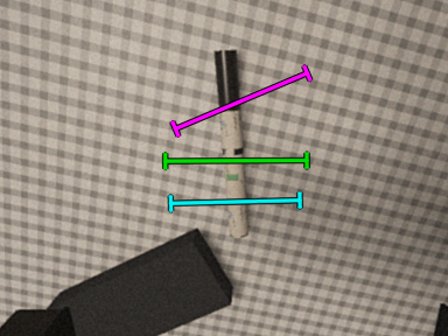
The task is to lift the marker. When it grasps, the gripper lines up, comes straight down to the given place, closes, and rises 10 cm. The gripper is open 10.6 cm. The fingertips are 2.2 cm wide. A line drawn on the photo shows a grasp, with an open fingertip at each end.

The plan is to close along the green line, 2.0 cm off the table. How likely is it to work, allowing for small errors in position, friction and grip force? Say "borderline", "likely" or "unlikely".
unlikely
